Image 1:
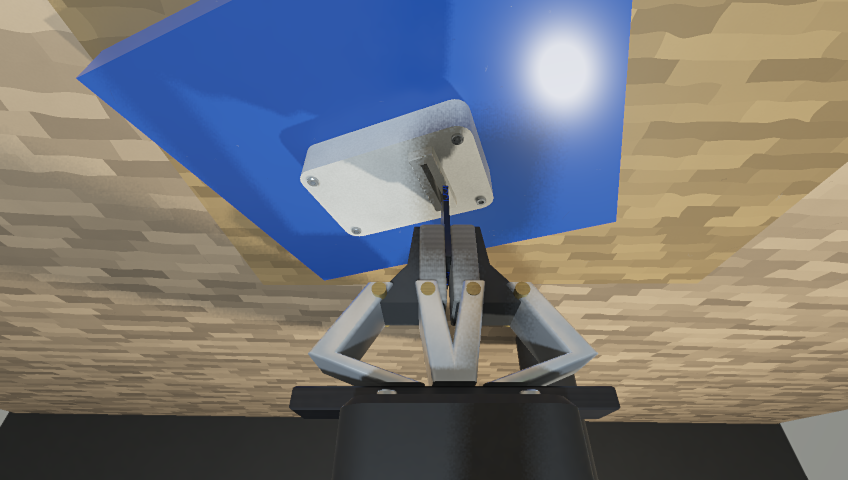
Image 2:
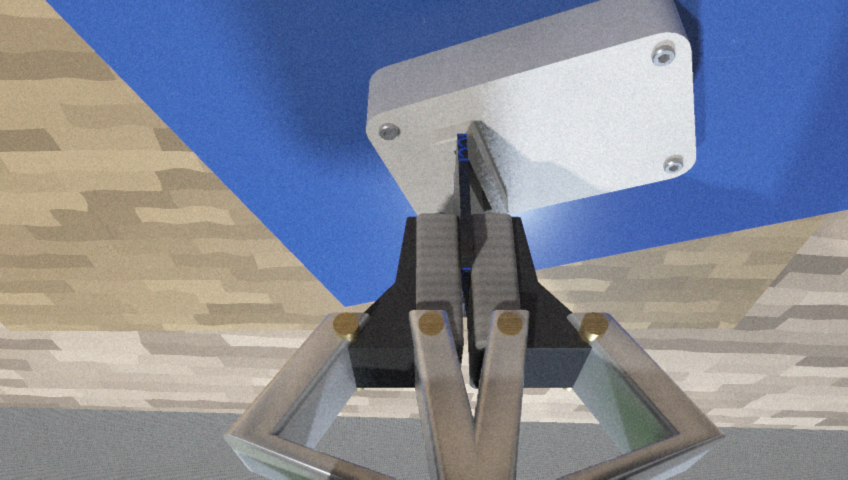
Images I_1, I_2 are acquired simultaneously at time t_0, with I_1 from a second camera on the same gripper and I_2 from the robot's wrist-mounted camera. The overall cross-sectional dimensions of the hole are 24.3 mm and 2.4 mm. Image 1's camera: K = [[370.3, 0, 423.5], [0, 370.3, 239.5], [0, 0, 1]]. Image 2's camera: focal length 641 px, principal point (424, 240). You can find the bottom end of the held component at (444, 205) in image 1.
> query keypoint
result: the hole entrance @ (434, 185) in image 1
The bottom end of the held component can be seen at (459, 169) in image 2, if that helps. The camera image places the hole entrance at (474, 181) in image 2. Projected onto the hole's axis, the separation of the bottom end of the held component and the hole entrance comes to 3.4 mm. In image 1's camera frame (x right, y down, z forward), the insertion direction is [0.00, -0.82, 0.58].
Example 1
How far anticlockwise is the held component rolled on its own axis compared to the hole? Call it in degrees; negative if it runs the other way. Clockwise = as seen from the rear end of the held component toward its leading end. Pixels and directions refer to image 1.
-21

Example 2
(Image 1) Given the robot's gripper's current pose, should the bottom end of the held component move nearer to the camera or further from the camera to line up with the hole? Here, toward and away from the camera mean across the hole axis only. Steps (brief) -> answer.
Image 1: leading end at (444, 205), hole at (434, 185)
Image 2: leading end at (459, 169), hole at (474, 181)
Let g be the gap along the axis, d the offset away from image 1's camera, and s the offset to the right in image 1
s ≈ 3.6 mm
In image 1 it looks 8.2 mm out along the axis: 0.72 g + 0.69 d - 0.01 s = 8.2
In image 2 it looks -3.0 mm out along the axis: 0.76 g - 0.65 d - 0.03 s = -3.0
Solving: g = 3.4 mm, d = 8.4 mm
Final answer: Nearer
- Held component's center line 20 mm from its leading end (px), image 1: (445, 246)
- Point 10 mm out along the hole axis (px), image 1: (434, 205)
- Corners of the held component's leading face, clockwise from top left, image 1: (442, 185), (448, 185), (445, 223), (440, 223)
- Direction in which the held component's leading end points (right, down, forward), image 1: [0.00, -0.82, 0.58]
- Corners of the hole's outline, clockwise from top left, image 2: (453, 150), (463, 148), (492, 209), (483, 211)
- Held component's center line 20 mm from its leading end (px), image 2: (462, 240)
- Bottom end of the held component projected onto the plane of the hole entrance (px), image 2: (459, 159)
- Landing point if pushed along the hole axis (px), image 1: (443, 199)
